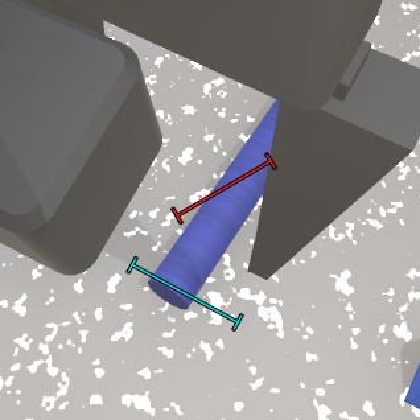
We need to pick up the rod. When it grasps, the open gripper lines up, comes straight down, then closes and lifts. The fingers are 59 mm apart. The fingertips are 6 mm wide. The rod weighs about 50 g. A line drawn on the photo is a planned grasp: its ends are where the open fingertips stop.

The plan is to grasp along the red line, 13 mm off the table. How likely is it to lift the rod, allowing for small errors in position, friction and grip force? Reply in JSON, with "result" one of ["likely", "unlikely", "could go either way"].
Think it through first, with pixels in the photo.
Open fingertips: (177, 215) and (270, 161)
Way in: a finger hits the rod at (269, 148).
Answer: {"result": "unlikely"}
